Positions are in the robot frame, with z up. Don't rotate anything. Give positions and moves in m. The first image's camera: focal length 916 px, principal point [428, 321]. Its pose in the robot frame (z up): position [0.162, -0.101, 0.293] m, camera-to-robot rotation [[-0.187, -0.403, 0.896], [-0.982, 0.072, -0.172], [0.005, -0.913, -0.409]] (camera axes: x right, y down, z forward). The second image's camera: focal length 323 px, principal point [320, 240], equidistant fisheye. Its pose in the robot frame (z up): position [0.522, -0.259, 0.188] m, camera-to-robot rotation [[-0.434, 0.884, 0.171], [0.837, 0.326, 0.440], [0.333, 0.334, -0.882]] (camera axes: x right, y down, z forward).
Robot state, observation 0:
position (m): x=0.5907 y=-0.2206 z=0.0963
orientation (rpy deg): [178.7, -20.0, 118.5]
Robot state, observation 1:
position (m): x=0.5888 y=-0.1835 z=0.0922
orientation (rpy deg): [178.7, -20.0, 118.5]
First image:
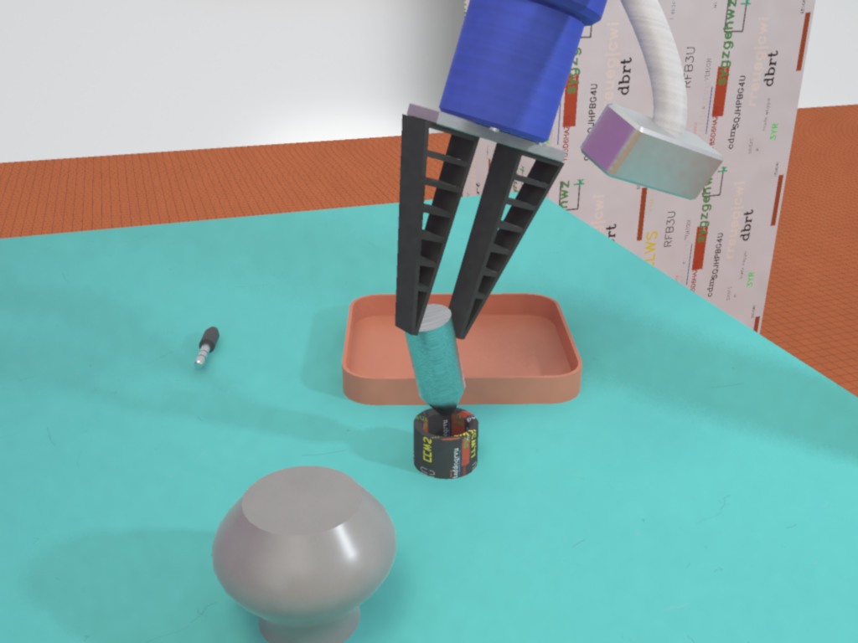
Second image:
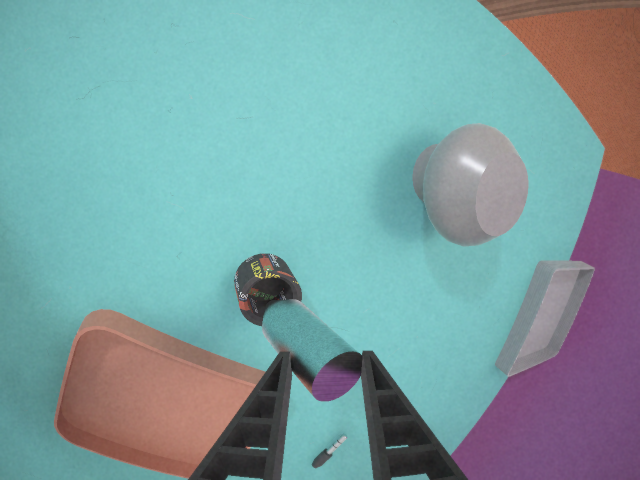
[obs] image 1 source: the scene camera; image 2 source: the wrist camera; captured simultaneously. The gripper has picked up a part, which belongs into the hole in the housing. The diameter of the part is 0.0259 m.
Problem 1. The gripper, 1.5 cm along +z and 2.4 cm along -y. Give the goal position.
x=0.5888 y=-0.2075 z=0.1072
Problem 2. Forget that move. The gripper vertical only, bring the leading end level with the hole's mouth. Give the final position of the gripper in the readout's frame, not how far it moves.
x=0.5888 y=-0.1835 z=0.0855
